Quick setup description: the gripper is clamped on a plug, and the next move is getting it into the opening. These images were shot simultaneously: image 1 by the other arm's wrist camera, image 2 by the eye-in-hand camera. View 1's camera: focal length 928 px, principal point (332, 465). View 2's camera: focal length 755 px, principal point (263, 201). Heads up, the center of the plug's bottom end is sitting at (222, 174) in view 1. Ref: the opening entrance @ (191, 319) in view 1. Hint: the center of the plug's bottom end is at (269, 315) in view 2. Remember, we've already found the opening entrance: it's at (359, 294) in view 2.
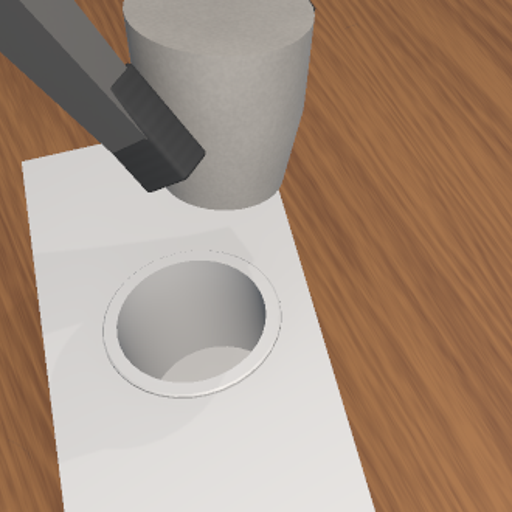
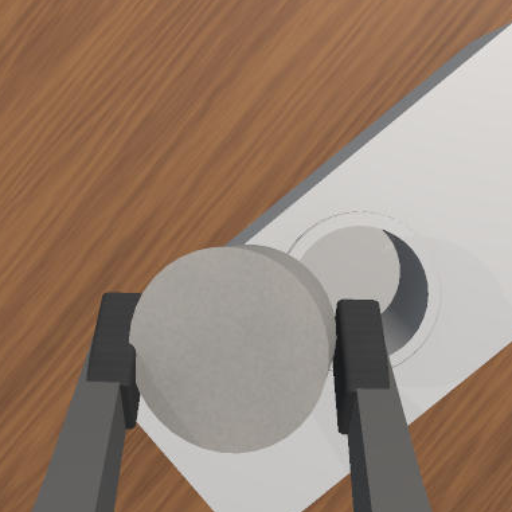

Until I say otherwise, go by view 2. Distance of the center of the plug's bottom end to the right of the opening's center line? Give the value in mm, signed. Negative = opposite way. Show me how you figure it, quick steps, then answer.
Leading end at (269, 315), opening at (359, 294)
Gap along the axis ≈ 23.2 mm
Pushed straight in, it lands at (267, 294)
Its miss has a component of 92.4 px left
Scale that way ≈ 4.07 px/mm
Offset = 92.4 / 4.07 = 22.7 mm
Answer: -22.7
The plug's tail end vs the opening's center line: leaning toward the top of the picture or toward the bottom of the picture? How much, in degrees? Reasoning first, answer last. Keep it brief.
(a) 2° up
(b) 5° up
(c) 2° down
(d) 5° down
Leading end at (269, 315)
30 mm back along its center line: (233, 344)
If it were straight, that would be at (274, 351)
The difference has a component of 6.4 px toward the top of the picture
At about 5.62 px/mm, that's 6.4 / 5.62 = 1.1 mm
Its tail end leans asin(1.1 / 30) = 2° that way, so its leading end points toward the bottom of the picture
Answer: a
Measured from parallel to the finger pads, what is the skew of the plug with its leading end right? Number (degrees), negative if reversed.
14
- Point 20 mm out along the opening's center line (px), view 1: (172, 260)
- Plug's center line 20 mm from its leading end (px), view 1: (220, 85)
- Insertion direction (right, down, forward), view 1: [0.06, 0.46, 0.88]
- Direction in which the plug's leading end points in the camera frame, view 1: [-0.08, 0.63, 0.77]
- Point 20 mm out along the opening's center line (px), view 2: (372, 311)
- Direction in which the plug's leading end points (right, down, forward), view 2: [0.22, -0.02, 0.97]
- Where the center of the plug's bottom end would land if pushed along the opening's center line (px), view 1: (238, 247)
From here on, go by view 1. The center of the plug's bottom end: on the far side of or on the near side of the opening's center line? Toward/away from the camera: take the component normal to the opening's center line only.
Far side
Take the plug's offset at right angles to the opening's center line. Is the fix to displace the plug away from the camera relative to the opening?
No
